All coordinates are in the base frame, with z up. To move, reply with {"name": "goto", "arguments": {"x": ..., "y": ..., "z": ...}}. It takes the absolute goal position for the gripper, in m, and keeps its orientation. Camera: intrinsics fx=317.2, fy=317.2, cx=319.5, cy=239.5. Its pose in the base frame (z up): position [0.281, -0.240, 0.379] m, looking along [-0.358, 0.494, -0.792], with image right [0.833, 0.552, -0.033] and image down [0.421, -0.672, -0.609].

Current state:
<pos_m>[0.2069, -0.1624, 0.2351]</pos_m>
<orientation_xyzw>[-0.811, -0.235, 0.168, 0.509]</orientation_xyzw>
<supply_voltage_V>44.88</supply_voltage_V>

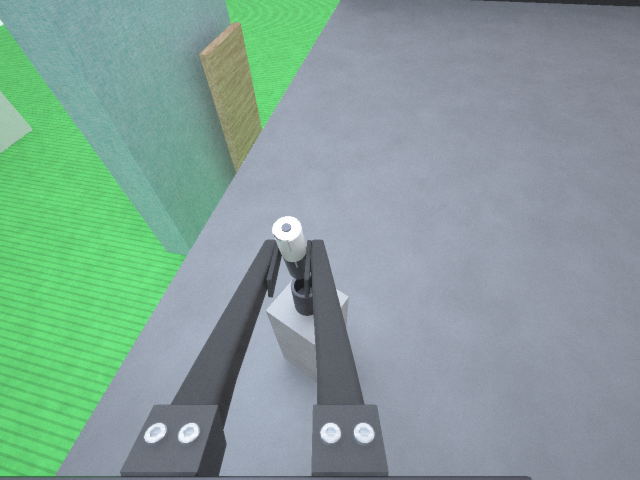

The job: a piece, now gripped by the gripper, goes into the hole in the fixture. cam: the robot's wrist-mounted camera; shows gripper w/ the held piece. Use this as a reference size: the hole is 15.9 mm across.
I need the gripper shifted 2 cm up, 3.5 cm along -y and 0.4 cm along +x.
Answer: {"name": "goto", "arguments": {"x": 0.2109, "y": -0.1974, "z": 0.2551}}

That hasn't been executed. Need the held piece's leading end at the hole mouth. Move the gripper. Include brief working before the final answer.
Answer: Now at [0.2069, -0.1624, 0.2351]
Move by [-0.0018, 0.0046, -0.0291]
x: 0.2069 - 0.0018 = 0.2051
y: -0.1624 + 0.0046 = -0.1578
z: 0.2351 - 0.0291 = 0.2060
So: {"name": "goto", "arguments": {"x": 0.2051, "y": -0.1578, "z": 0.2060}}

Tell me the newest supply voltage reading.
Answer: 44.88 V
